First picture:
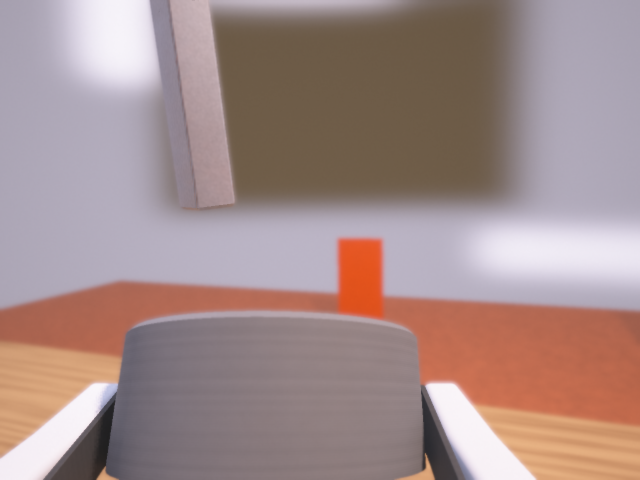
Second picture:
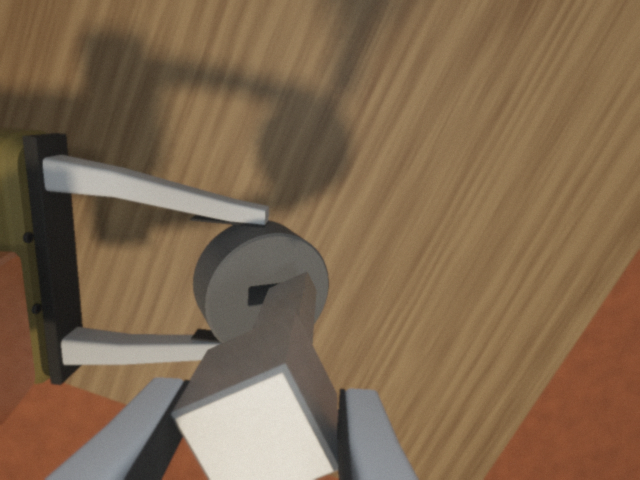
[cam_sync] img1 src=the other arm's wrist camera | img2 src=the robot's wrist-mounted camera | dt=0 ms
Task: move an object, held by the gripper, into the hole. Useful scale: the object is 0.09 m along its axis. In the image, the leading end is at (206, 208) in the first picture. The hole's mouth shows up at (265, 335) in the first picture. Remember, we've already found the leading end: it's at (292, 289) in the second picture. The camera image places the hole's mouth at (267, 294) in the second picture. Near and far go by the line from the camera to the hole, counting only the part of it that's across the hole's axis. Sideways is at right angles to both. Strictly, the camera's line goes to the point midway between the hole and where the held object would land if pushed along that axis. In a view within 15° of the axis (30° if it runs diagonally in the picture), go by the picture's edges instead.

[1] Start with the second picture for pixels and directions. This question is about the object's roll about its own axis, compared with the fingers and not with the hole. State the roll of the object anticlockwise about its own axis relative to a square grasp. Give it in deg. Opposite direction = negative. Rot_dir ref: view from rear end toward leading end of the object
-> 28
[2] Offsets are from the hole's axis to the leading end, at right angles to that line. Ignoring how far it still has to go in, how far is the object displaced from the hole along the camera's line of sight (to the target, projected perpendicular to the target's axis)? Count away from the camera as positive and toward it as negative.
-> -11.4 mm
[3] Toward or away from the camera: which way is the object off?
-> Toward the camera
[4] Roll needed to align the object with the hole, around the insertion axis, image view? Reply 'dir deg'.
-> cw 28
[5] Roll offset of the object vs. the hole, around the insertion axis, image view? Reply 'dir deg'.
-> ccw 28
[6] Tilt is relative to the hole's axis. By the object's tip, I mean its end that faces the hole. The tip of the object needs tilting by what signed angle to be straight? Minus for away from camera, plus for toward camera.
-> +24°
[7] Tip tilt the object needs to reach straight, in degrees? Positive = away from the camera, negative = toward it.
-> -24°
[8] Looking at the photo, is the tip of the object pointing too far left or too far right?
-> It's pointing too far right.
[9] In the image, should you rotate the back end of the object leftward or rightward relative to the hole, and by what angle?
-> Rightward, 17°
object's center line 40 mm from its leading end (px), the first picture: (180, 18)
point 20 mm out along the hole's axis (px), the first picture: (269, 243)
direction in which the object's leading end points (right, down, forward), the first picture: [0.10, 0.98, 0.15]
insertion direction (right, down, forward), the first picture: [0.00, 0.94, -0.34]
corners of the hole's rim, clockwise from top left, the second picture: (248, 286), (285, 282), (284, 301), (248, 306)
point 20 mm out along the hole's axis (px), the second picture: (285, 314)
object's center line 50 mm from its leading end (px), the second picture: (278, 347)
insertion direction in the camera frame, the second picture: [-0.46, -0.30, 0.83]
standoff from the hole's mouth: 27.8 mm
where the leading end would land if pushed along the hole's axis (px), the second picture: (265, 263)
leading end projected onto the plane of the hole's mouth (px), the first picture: (194, 334)
